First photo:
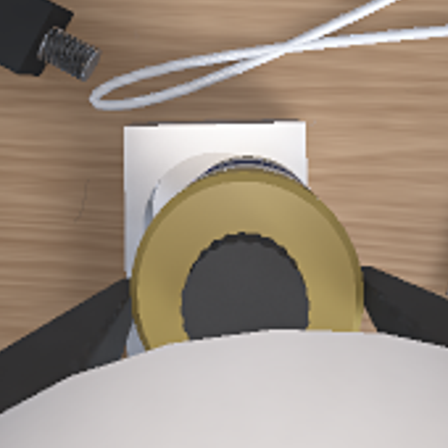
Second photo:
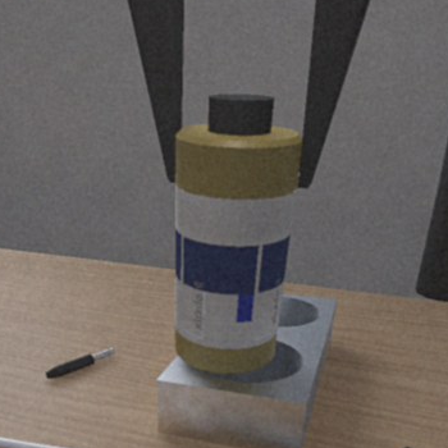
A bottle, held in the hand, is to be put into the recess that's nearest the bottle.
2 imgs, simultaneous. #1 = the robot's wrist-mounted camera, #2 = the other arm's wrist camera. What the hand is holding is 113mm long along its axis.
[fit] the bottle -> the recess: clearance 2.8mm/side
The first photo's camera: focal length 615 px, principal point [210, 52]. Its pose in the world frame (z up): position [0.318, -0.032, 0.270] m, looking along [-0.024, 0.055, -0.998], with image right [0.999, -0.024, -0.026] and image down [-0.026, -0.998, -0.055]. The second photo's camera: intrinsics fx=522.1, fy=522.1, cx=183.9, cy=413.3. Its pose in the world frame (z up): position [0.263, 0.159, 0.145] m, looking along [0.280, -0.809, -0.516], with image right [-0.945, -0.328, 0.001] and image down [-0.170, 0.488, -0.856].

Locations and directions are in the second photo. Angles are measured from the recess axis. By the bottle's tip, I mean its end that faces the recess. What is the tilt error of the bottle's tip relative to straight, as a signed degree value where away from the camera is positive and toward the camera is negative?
+4.8°
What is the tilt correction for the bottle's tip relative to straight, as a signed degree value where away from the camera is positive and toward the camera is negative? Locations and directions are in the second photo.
-4.8°
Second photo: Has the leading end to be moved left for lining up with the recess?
no
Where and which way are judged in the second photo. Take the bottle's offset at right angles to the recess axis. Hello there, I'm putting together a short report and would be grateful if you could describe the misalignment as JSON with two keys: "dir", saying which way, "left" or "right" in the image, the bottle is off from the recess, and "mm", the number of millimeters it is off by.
{"dir": "left", "mm": 12.1}
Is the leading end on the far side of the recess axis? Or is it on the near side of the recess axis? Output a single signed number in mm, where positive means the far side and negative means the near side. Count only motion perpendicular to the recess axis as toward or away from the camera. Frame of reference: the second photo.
+1.4
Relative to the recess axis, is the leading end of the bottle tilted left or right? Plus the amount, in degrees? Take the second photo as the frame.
left, 1.4°
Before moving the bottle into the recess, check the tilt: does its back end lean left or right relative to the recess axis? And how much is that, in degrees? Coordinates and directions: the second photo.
right, 1.4°
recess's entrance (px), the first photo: [217, 227]
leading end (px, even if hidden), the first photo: [249, 224]
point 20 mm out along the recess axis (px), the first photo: [216, 239]
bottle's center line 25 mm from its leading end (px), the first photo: [248, 235]
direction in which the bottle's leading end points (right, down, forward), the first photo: [0.07, 0.13, 0.99]
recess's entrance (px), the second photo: [247, 357]
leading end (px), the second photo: [224, 350]
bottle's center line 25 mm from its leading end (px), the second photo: [227, 305]
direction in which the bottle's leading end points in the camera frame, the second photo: [-0.02, 0.81, 0.59]
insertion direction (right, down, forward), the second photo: [0.00, 0.86, 0.52]
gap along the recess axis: 2.5 mm
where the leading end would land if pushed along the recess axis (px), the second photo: [224, 354]
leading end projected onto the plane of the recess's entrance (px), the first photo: [248, 222]
